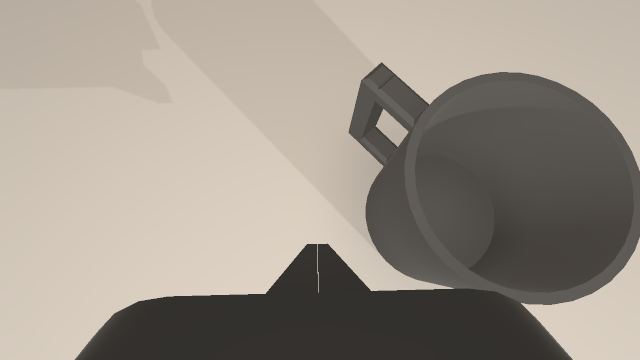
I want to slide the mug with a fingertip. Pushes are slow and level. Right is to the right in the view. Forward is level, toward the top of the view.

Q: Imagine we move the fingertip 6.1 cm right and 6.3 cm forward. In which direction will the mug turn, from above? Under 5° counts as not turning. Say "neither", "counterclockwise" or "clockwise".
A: clockwise

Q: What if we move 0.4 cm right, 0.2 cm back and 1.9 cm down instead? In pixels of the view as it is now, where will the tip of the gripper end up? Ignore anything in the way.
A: (327, 255)

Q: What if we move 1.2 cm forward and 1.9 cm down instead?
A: (317, 224)
